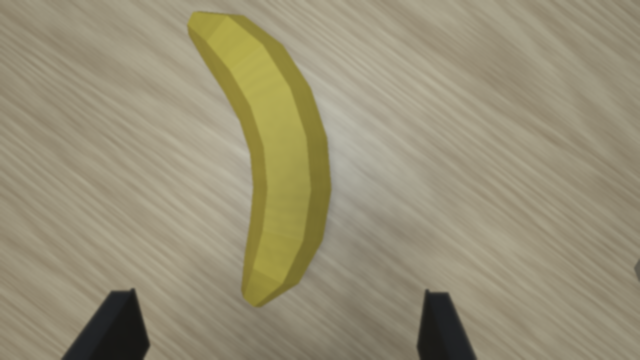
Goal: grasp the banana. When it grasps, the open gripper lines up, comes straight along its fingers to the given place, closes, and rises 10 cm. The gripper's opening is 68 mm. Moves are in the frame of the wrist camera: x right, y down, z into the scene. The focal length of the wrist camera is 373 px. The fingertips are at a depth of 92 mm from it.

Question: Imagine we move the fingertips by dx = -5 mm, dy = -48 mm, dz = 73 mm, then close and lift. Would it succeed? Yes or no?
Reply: Yes

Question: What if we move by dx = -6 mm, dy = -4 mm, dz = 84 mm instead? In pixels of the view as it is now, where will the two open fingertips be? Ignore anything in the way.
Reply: (214, 242) and (359, 243)
